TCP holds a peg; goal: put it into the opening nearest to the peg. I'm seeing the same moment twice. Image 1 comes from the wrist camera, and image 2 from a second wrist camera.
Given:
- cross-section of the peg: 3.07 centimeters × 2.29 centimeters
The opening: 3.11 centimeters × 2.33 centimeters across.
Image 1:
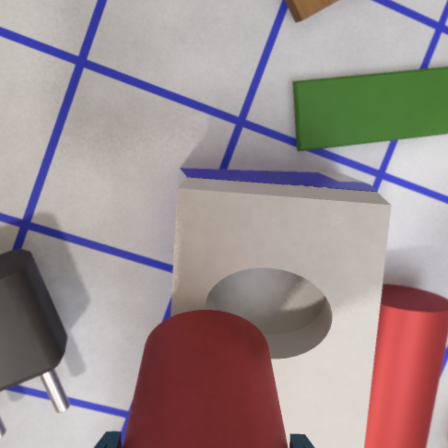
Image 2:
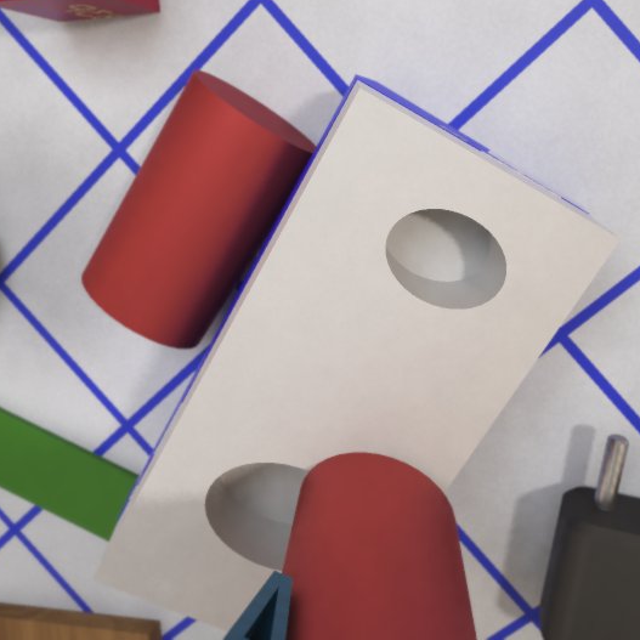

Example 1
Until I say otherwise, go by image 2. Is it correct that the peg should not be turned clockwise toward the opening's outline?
No

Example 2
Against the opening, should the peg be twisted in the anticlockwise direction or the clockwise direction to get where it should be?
clockwise

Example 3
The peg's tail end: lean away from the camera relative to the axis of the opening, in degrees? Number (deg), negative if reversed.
-7

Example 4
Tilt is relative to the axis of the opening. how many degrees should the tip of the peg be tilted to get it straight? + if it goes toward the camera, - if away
+7°

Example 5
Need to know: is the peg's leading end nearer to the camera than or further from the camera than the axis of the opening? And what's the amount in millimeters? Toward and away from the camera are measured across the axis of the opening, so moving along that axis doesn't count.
2.9 mm nearer

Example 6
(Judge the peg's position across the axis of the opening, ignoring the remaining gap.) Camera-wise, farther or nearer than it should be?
Nearer

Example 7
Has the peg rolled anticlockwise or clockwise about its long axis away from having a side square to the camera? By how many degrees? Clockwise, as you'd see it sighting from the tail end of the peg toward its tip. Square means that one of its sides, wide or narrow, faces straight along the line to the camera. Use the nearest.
26° clockwise

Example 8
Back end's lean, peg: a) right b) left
b
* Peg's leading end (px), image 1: (206, 352)
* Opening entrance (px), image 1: (267, 314)
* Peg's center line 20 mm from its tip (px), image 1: (205, 404)
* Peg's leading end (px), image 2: (377, 513)
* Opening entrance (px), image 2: (284, 519)
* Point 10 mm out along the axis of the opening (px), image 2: (280, 556)
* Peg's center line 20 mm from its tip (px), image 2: (377, 581)
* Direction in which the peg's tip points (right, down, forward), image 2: [0.01, -0.22, 0.98]
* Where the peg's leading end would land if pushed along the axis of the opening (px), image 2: (377, 506)
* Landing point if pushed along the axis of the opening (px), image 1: (207, 348)

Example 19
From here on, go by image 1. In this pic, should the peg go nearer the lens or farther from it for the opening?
Nearer

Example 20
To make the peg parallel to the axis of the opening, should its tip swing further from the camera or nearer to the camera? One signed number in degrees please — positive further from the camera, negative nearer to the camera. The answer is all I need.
4
